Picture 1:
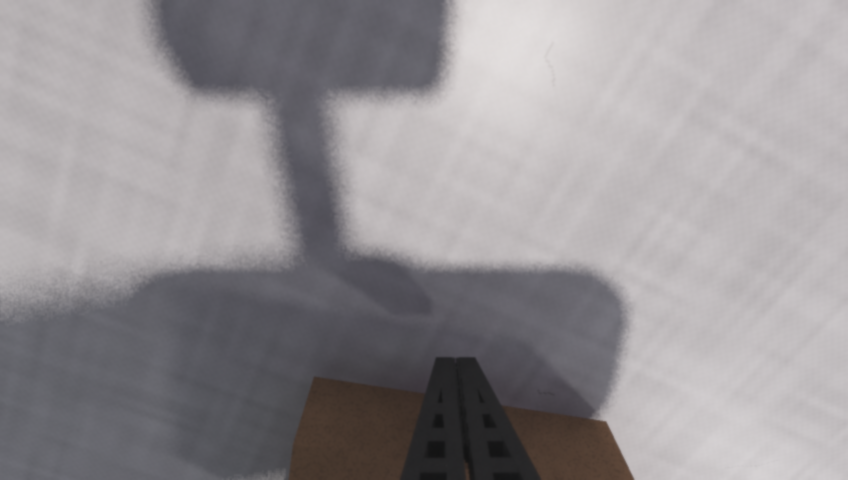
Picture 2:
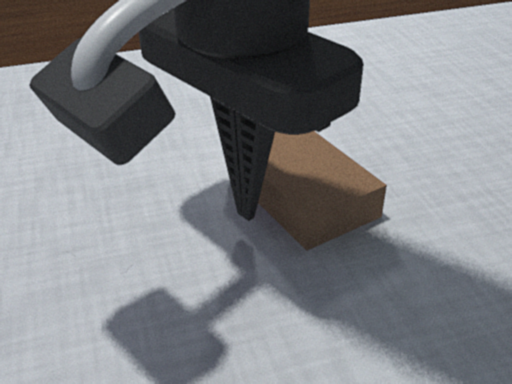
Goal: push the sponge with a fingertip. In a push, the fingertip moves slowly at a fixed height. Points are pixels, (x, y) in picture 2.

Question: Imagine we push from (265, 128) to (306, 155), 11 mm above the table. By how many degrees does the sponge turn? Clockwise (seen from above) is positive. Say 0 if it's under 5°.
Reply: 14
